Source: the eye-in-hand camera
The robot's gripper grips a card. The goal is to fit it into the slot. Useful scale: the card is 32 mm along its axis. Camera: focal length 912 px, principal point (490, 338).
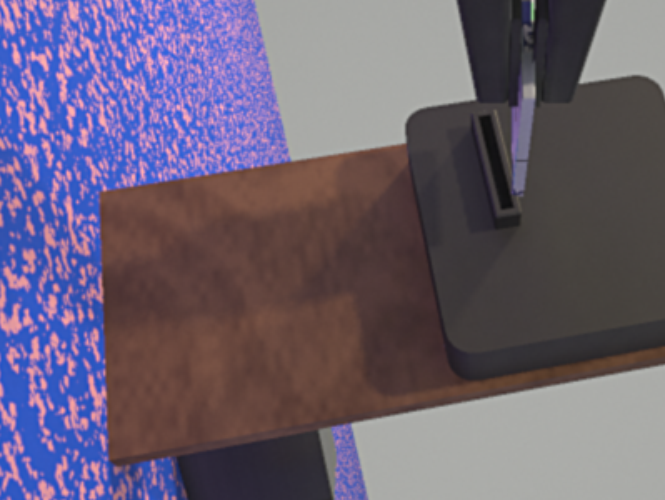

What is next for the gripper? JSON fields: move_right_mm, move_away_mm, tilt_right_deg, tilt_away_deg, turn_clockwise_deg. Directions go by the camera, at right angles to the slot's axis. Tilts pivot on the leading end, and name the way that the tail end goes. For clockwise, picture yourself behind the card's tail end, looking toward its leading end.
{"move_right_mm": -4.3, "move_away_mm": 2.8, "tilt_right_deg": -1, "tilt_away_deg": 3, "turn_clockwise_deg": -11}
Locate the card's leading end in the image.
(517, 144)
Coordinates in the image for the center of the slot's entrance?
(495, 161)
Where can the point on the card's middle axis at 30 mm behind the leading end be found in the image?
(526, 47)
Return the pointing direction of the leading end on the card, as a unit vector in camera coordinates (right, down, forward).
[-0.03, 0.37, 0.93]
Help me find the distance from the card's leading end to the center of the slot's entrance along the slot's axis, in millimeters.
10.0 mm
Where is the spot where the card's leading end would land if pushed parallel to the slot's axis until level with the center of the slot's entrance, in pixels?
(515, 172)
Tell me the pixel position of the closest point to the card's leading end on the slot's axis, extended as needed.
(496, 132)
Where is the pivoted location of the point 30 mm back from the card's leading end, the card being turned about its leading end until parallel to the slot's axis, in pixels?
(524, 40)
